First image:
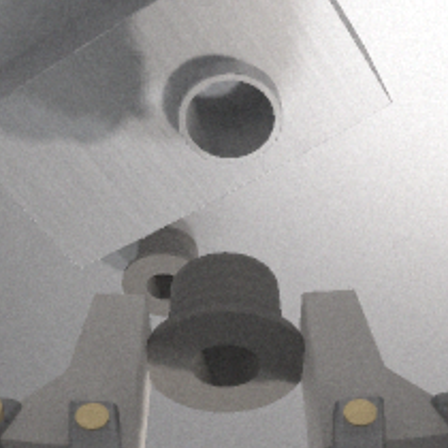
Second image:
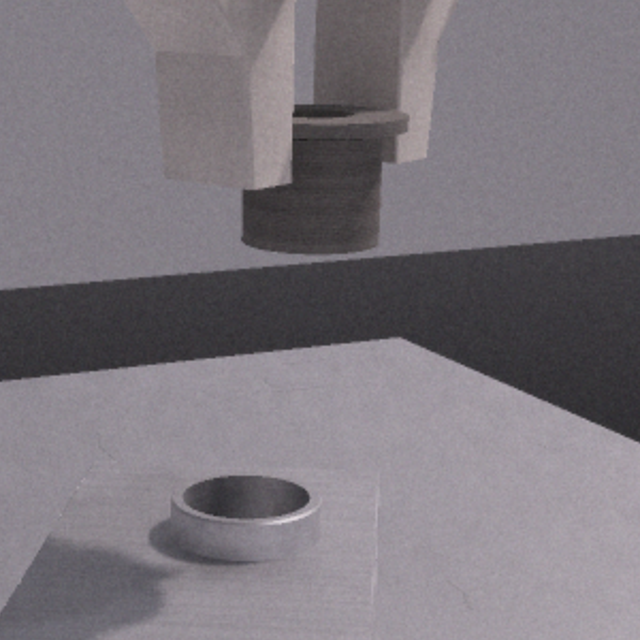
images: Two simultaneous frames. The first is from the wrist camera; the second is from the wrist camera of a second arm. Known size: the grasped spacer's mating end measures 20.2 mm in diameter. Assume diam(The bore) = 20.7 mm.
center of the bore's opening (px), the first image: [230, 120]
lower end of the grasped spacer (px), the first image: [224, 292]
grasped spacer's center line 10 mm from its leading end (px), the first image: [225, 330]
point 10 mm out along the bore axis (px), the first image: [230, 142]
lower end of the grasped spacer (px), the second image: [310, 241]
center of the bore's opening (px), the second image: [246, 496]
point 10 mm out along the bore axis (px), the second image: [246, 437]
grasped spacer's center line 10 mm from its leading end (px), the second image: [312, 173]
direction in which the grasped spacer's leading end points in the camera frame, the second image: [-0.01, 0.95, 0.31]
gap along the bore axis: 43 mm
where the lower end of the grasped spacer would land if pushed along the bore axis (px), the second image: [305, 517]
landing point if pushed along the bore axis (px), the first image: [223, 167]
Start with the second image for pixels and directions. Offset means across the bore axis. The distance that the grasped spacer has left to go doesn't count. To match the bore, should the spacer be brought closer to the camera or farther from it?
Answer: Farther
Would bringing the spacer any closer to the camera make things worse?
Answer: Yes
